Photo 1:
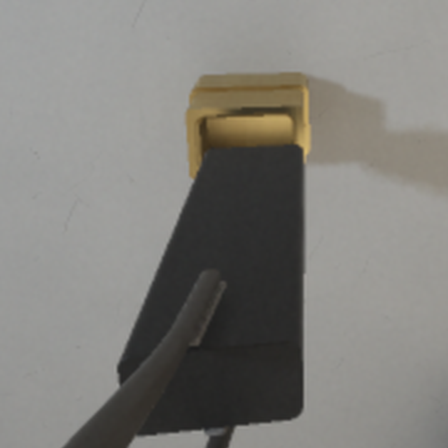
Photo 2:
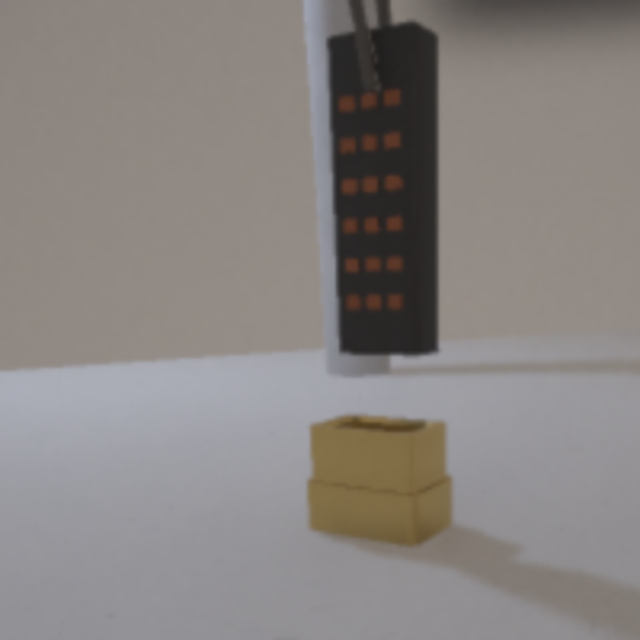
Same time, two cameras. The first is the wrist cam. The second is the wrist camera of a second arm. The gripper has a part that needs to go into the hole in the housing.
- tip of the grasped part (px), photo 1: (255, 170)
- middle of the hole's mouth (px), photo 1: (246, 142)
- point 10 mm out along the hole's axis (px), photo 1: (244, 153)
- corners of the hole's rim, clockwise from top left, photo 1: (197, 120), (292, 116), (293, 164), (200, 168)
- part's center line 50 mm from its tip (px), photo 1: (239, 251)
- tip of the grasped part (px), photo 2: (388, 353)
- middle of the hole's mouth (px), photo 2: (378, 423)
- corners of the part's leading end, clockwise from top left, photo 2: (336, 354), (362, 350), (441, 352), (418, 356)
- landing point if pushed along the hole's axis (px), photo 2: (390, 424)
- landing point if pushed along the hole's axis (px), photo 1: (260, 141)

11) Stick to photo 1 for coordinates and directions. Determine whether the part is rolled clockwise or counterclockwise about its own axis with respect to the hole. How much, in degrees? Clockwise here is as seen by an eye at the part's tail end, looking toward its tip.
counterclockwise, 1°

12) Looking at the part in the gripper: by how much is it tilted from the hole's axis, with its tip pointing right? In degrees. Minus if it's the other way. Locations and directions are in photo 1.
1

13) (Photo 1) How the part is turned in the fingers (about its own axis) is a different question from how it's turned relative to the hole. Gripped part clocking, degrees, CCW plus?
-11°

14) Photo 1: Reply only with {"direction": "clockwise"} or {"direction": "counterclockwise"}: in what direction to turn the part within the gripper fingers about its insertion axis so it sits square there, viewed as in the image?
{"direction": "counterclockwise"}

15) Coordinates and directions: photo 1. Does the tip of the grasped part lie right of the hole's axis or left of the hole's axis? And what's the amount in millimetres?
right, 4.8 mm
